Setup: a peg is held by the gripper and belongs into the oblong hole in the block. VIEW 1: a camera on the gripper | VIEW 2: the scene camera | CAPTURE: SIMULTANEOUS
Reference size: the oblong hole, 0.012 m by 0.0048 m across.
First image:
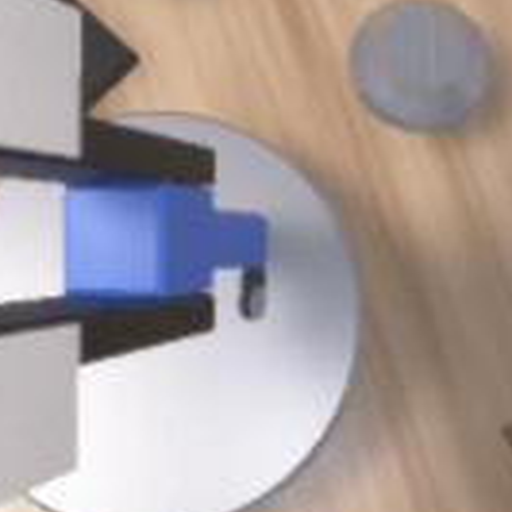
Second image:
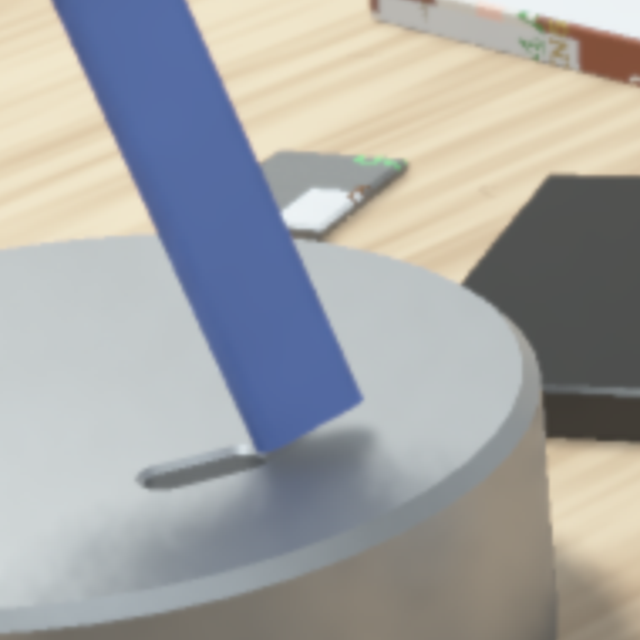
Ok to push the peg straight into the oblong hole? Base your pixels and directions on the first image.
Not yet. Swing the peg's top 14 degrees right and 13 degrees up in the image, pivoting on its bottom. Shift the peg 1 mm left and 11 mm down in the image. Then guide it straight in.
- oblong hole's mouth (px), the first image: (252, 290)
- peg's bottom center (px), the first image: (257, 239)
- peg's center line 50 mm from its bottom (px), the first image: (168, 239)
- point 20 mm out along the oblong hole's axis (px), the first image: (245, 271)
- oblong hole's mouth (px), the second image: (203, 467)
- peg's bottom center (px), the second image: (309, 424)
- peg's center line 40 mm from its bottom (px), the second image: (136, 39)
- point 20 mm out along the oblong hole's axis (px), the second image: (179, 268)
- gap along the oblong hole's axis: 2 mm
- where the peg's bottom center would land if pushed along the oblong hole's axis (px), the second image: (311, 441)
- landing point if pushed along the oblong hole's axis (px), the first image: (257, 241)
